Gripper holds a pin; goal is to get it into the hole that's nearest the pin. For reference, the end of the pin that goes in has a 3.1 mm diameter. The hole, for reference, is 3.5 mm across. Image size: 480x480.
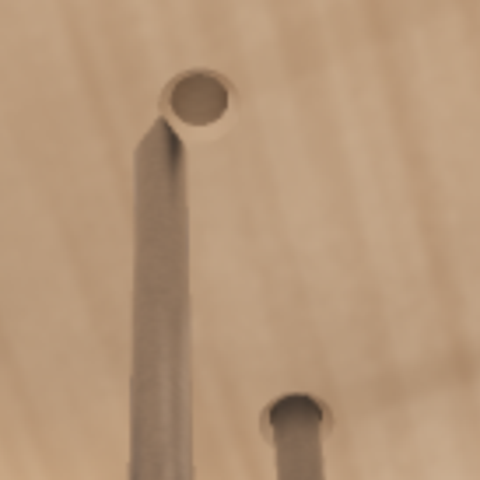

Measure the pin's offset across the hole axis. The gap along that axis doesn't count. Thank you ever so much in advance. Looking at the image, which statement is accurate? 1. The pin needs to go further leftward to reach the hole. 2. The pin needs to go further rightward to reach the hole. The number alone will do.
2
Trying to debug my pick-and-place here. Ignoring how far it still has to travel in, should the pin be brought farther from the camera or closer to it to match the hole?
Closer
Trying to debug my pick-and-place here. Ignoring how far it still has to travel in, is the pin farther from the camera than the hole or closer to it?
Farther
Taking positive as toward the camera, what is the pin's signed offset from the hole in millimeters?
-1 mm
